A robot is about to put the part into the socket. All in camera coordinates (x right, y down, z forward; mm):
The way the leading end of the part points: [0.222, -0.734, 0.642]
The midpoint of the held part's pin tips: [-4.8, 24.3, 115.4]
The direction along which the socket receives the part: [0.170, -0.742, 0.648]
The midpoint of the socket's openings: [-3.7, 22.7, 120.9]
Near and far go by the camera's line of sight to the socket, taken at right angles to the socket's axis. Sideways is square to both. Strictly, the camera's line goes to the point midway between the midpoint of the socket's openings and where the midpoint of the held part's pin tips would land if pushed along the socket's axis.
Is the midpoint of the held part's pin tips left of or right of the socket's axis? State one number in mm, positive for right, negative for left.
-0.7
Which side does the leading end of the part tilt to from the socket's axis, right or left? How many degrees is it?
Right, 3°
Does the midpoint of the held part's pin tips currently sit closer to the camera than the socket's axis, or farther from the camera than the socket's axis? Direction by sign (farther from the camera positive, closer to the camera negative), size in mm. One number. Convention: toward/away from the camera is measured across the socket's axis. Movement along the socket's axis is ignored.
-3.0
